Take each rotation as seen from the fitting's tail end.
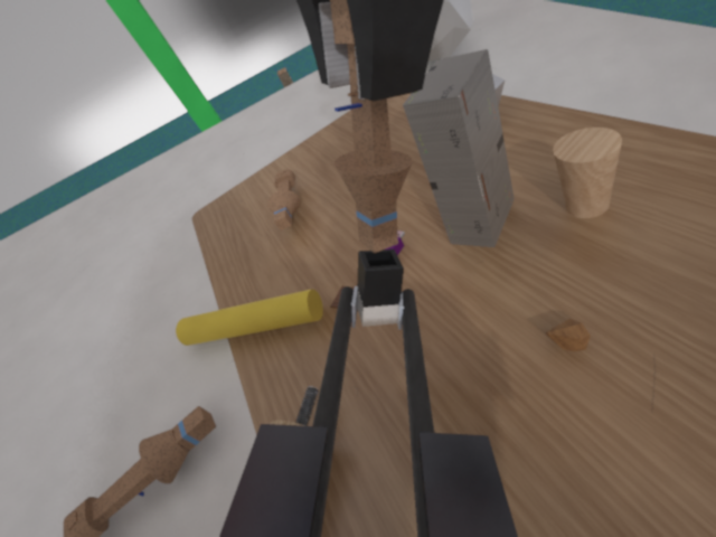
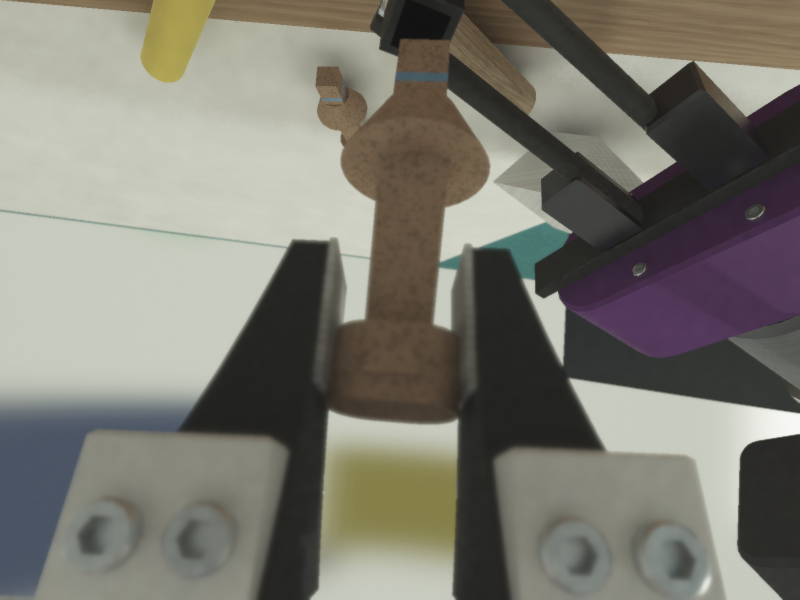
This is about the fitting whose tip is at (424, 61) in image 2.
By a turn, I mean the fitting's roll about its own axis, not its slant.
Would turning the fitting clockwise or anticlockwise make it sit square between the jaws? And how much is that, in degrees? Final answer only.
3 degrees clockwise
